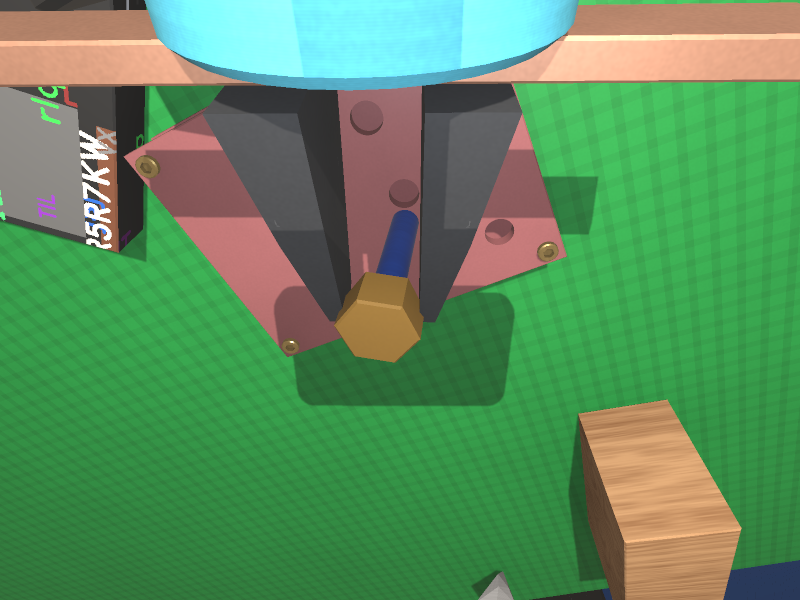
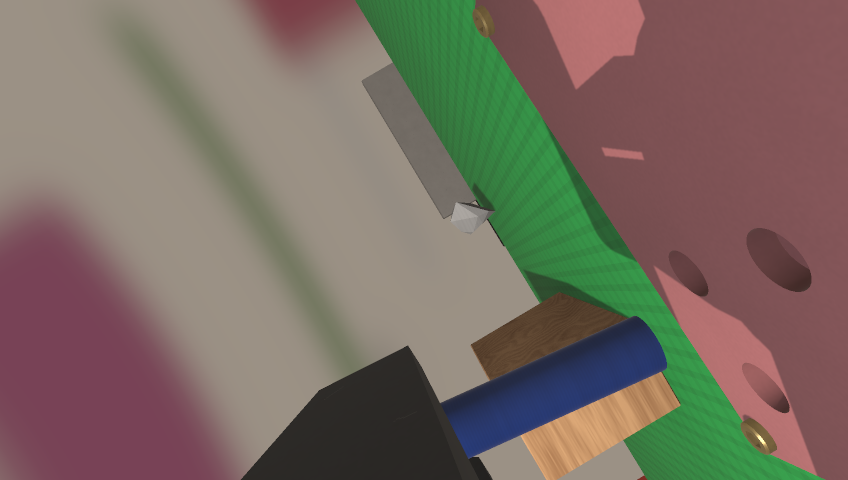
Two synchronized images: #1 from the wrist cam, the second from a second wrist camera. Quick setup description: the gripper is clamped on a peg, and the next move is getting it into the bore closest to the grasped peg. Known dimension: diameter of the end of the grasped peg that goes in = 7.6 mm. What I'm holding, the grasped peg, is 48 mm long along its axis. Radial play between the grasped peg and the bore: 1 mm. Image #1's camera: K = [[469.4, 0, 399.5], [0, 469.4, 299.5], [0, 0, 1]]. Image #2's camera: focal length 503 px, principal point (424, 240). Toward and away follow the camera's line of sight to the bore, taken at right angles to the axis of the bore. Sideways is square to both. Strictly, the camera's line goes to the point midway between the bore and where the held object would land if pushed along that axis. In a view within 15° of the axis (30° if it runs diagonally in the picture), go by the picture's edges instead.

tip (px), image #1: (405, 222)
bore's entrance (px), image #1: (404, 193)
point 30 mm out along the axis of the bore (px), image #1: (401, 239)
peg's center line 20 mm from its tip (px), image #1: (395, 260)
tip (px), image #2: (648, 342)
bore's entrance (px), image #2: (777, 259)
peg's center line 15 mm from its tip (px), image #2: (543, 389)
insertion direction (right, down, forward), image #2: [0.86, -0.51, 0.02]
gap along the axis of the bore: 20.0 mm
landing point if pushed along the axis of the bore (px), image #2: (778, 264)
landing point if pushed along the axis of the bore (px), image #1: (406, 193)

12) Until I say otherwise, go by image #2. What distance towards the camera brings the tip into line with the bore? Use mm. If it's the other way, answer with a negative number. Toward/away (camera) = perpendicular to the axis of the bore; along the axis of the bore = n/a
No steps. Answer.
0.5

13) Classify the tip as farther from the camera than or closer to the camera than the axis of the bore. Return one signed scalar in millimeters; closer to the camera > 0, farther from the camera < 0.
-0.5

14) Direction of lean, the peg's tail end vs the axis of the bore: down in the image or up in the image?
up

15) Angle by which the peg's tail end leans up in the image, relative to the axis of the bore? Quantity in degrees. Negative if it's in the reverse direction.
6.1

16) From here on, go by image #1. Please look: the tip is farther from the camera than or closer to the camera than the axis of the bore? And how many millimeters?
0.0 mm
